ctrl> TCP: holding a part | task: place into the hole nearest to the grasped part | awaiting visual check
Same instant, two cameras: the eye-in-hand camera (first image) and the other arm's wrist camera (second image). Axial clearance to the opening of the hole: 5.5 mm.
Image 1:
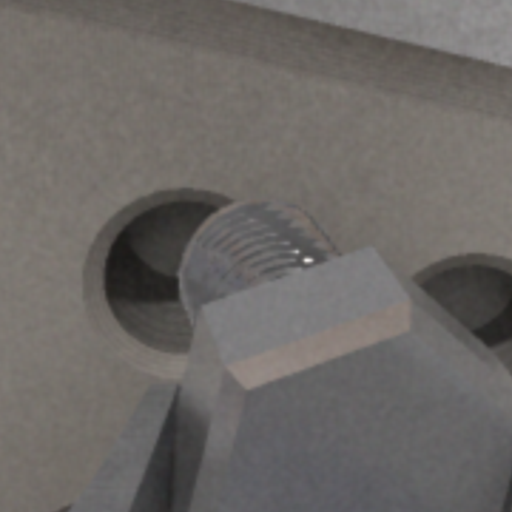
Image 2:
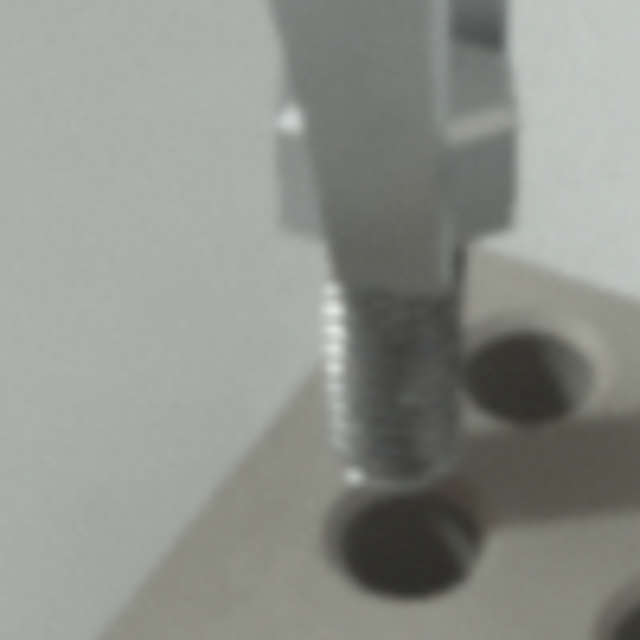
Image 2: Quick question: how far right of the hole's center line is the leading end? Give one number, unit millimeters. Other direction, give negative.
-1.2

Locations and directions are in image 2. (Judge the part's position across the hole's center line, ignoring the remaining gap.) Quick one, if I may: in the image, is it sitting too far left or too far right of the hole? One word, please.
left

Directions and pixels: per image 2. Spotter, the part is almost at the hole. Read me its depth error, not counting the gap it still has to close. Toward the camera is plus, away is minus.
-8.1 mm

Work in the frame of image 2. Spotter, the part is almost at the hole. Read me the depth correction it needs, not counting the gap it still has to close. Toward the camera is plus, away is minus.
+8.1 mm

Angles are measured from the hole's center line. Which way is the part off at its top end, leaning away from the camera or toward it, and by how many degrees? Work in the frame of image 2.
Away from the camera, 10°

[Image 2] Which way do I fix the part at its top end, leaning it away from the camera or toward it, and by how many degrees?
Toward the camera, 10°

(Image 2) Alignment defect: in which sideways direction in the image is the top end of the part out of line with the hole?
Right

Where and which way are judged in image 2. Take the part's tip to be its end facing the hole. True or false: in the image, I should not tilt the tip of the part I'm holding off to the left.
True

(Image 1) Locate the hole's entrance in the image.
(184, 285)

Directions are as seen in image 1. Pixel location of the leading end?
(256, 269)

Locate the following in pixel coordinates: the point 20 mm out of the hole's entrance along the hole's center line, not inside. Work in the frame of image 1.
(175, 361)

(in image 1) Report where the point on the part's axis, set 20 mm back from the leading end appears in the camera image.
(294, 343)

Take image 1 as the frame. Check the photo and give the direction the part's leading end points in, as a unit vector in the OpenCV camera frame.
[-0.27, -0.20, 0.94]

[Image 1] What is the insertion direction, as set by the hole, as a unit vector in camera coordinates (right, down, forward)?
[-0.10, -0.21, 0.97]

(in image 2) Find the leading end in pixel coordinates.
(395, 452)

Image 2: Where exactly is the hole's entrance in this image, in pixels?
(410, 534)

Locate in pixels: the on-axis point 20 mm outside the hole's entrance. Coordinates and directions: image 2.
(404, 416)

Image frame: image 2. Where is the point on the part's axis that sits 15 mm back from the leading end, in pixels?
(395, 347)

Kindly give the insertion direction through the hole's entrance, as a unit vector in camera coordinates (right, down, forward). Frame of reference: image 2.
[-0.02, 0.72, 0.69]

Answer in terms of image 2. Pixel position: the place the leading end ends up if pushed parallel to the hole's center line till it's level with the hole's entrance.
(397, 483)

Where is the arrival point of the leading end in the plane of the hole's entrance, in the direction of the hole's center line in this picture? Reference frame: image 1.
(256, 251)

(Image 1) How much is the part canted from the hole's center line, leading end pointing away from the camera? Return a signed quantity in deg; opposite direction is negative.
1

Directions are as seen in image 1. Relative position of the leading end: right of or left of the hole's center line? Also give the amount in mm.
Right, 7.1 mm
